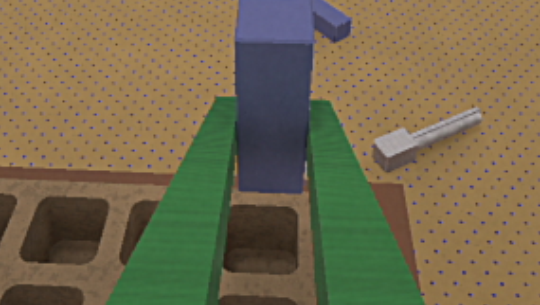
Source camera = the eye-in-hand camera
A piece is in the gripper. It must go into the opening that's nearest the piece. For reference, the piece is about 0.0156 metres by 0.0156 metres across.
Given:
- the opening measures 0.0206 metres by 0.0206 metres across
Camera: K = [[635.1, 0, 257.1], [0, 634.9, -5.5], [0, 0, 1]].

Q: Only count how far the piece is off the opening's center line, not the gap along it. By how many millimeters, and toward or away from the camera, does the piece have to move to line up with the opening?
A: 1.1 mm toward the camera.
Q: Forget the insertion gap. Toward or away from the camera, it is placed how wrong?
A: Too far away from the camera
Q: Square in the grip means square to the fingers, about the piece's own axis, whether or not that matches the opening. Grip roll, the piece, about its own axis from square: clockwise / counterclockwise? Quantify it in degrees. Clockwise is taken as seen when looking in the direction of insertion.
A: 0 degrees
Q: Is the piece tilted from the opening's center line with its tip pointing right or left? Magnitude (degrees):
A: 0 degrees
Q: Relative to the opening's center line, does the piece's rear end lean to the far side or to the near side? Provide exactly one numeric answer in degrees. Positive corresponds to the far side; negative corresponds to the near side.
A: 0
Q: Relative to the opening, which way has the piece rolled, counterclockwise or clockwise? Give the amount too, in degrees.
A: 1 degree counterclockwise
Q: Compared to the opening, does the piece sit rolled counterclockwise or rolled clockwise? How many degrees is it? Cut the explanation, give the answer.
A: 1 degree counterclockwise
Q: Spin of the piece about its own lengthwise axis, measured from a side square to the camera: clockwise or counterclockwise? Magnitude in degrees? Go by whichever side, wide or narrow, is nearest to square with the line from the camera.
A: 0 degrees
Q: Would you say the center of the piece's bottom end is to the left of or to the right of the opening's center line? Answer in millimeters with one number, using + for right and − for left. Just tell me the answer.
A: 2.3
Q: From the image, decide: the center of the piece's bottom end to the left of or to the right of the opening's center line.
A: Right
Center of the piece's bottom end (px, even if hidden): (270, 168)
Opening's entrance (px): (260, 237)
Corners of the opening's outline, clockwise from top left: (225, 203), (298, 207), (298, 275), (218, 271)
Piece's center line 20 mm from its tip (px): (272, 110)
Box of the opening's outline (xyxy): [218, 203, 298, 275]
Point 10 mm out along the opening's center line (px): (260, 215)
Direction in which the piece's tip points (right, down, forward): [-0.01, 0.81, 0.58]
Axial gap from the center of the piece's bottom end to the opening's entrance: 27.4 mm
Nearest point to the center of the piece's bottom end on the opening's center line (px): (261, 171)
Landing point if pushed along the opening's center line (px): (269, 234)
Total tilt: 0 degrees
